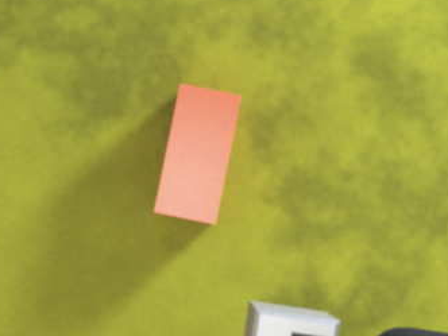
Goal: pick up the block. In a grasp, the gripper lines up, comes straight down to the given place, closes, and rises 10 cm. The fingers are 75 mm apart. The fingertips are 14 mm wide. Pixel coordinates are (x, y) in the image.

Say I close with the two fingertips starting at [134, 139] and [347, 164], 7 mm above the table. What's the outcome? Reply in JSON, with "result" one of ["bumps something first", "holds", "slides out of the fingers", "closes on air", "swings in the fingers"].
{"result": "holds"}
